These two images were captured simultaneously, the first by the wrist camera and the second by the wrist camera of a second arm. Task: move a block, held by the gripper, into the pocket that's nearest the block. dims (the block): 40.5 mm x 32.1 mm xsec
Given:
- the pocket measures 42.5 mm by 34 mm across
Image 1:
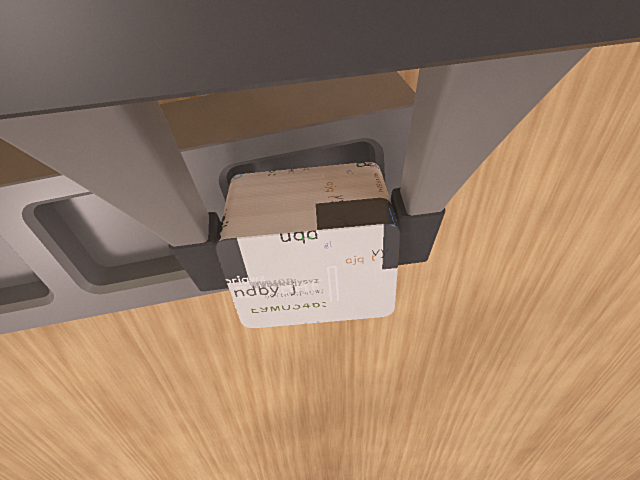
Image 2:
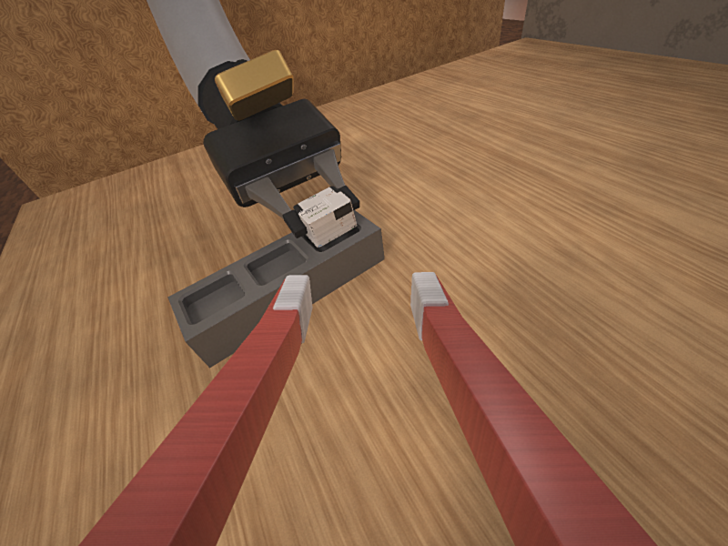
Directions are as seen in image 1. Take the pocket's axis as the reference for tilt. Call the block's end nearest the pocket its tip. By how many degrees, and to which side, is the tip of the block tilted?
4° to the right
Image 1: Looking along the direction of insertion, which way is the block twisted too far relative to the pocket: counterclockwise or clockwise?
clockwise
